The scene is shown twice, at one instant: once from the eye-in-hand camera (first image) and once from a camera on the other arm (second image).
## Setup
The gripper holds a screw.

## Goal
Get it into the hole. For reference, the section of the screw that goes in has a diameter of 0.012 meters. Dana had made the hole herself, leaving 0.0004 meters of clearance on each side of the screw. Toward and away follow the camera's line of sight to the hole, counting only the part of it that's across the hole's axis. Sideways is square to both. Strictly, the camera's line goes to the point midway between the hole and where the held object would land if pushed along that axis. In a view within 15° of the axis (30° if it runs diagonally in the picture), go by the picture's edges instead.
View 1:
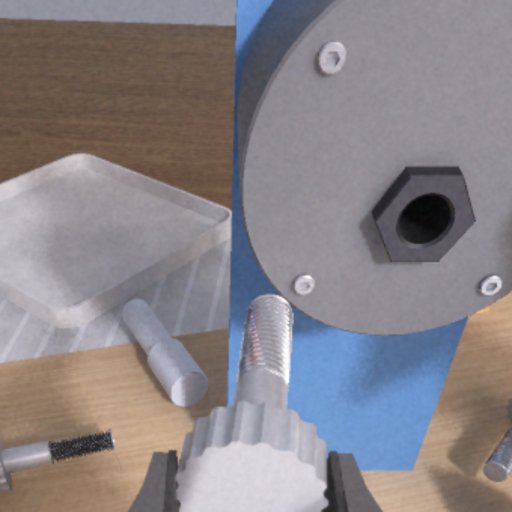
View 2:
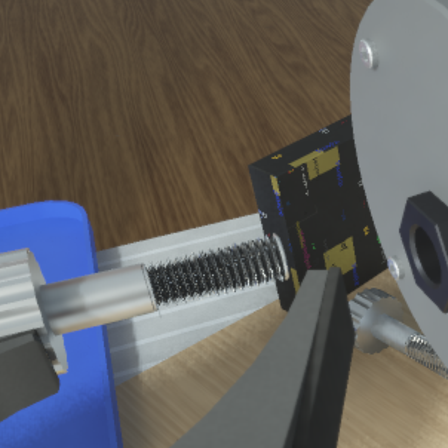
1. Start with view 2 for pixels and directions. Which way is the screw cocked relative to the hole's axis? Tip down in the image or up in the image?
Down
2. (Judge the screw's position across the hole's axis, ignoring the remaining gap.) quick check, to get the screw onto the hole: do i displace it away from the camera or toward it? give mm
toward the camera, 41.0 mm
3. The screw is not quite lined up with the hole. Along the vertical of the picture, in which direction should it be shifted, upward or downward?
Downward
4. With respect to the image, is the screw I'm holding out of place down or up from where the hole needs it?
up
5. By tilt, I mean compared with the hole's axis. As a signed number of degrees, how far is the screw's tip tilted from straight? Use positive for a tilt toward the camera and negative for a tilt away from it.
+4°
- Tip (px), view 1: [269, 314]
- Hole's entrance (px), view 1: [425, 221]
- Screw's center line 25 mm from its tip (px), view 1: [263, 373]
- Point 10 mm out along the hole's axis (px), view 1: [433, 241]
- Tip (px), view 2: [282, 256]
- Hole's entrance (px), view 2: [425, 257]
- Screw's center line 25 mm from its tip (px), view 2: [176, 280]
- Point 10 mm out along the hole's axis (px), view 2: [382, 272]
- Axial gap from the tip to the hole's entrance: 19.7 mm
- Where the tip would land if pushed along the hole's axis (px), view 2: [356, 232]
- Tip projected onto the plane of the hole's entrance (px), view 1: [266, 272]
